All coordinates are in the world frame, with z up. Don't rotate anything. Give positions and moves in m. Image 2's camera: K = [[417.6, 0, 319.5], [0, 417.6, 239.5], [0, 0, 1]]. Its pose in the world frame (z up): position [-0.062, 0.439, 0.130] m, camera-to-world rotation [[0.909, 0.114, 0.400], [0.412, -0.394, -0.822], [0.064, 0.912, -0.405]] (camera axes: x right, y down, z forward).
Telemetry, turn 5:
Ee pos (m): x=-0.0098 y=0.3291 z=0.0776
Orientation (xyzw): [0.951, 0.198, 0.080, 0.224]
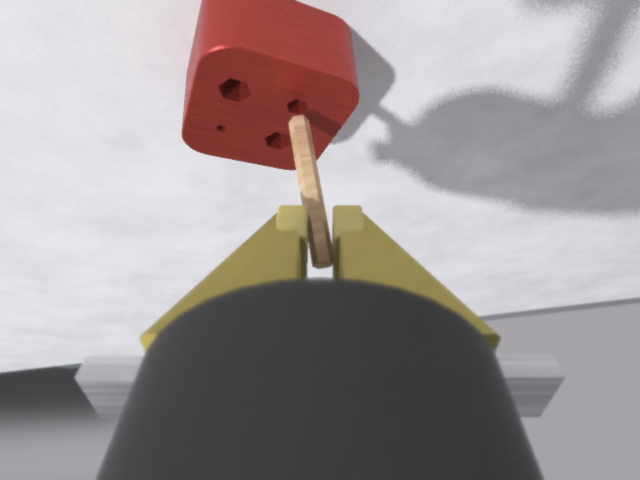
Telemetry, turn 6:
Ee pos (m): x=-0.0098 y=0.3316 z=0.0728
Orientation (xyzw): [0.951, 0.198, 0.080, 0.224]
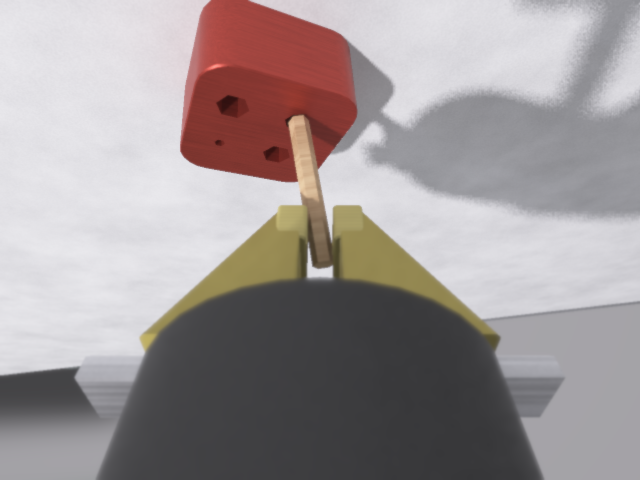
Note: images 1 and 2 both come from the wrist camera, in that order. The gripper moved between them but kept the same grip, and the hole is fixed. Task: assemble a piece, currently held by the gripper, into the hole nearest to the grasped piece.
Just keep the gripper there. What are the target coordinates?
x=-0.0098 y=0.3316 z=0.0728
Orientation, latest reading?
[0.951, 0.198, 0.080, 0.224]
